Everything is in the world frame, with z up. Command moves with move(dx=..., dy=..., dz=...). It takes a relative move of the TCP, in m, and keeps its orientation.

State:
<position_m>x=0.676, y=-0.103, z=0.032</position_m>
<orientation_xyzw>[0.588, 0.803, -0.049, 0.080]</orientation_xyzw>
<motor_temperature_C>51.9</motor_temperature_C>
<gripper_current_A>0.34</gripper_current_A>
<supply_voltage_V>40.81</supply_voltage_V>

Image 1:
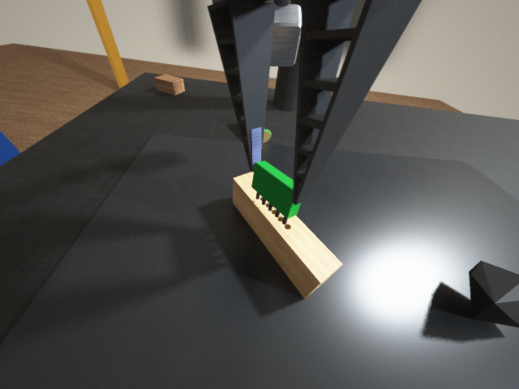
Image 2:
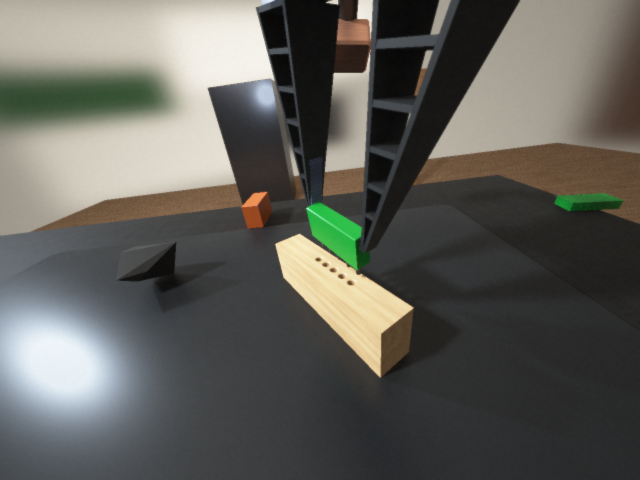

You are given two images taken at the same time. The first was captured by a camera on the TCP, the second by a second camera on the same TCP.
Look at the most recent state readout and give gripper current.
0.34 A
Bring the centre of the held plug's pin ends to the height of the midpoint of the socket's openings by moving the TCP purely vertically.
move(dx=0.000, dy=0.000, dz=-0.006)
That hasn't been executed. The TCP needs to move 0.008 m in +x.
move(dx=0.008, dy=0.000, dz=0.000)
